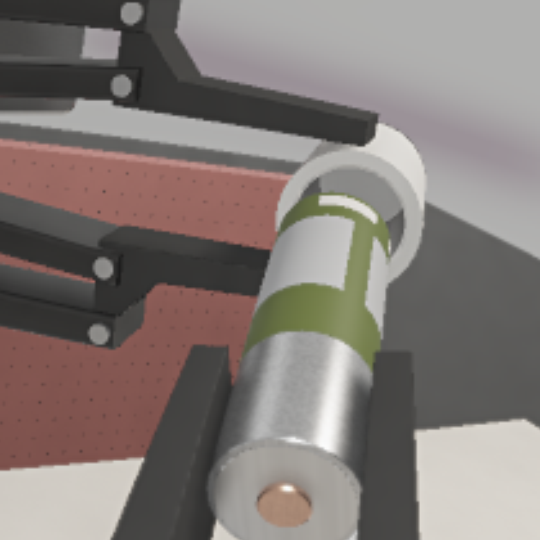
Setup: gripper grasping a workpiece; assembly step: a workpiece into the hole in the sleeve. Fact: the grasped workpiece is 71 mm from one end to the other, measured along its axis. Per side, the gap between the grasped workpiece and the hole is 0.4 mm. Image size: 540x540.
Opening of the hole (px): [348, 223]
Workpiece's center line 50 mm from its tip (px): [302, 408]
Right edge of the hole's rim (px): [404, 222]
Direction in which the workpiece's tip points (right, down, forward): [-0.02, -0.56, 0.83]
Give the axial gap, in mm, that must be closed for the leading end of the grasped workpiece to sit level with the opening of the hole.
Can't tell exactly from nearly end-on: roughly 5 to 26 mm. A side view would settle it.
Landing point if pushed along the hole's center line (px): [340, 227]
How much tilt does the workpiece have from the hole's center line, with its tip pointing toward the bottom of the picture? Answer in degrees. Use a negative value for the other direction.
-15
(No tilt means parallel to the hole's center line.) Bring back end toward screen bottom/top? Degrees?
Toward screen top, 15°
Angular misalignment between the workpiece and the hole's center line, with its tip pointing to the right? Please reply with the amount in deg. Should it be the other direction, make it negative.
1
